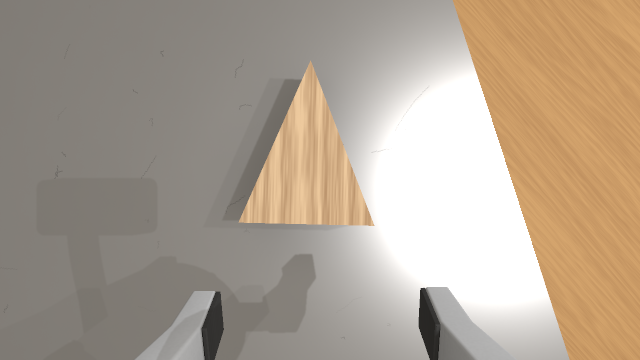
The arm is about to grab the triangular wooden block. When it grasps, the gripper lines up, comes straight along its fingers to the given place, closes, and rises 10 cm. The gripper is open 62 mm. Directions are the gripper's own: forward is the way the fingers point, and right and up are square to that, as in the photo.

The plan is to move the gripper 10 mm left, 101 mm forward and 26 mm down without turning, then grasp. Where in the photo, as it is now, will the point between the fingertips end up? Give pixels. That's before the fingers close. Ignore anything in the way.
[300, 244]

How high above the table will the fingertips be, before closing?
7 mm

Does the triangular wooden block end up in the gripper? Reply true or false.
false
